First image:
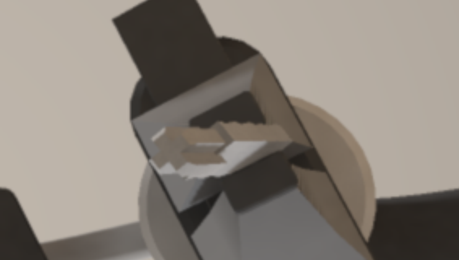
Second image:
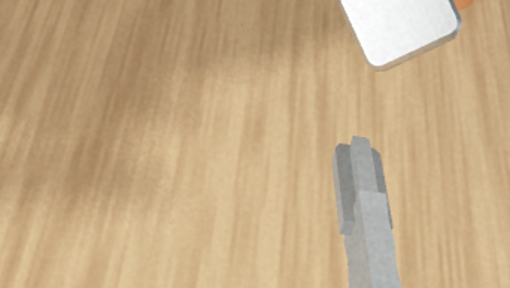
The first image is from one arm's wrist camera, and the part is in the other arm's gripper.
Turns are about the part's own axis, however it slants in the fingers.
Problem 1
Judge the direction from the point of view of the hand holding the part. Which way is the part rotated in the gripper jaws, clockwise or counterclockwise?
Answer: clockwise
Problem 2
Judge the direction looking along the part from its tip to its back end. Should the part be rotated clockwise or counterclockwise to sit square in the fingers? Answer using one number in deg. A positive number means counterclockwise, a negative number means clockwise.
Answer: -10
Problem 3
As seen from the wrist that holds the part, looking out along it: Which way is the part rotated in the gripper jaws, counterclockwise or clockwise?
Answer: clockwise
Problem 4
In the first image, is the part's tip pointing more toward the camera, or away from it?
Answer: toward
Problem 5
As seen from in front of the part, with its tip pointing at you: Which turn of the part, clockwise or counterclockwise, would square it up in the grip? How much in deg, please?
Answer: 10 degrees clockwise
